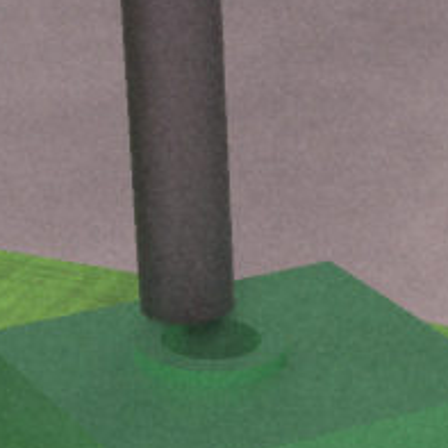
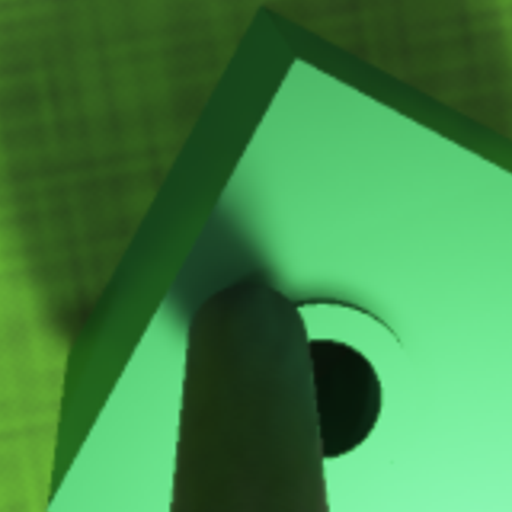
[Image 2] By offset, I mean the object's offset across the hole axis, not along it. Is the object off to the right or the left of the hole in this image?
The left
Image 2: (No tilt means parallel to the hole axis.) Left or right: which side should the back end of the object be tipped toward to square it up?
Right
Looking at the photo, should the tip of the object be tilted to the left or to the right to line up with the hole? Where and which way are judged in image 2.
To the left.
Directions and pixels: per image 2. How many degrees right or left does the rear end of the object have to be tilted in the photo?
3.3° right.
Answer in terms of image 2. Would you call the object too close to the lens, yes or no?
Yes
